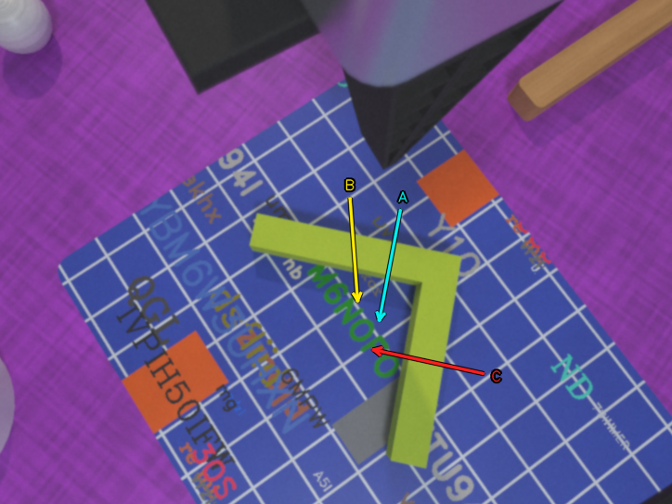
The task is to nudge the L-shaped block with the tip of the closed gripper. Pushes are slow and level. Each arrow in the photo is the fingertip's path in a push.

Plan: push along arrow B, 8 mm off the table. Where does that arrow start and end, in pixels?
From (350, 198) to (357, 300)

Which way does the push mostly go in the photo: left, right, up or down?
down

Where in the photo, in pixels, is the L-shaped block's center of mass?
(383, 305)

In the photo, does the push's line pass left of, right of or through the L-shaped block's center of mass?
Left of it

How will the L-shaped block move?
It slides, and turns counterclockwise by about 15° (seen from above).
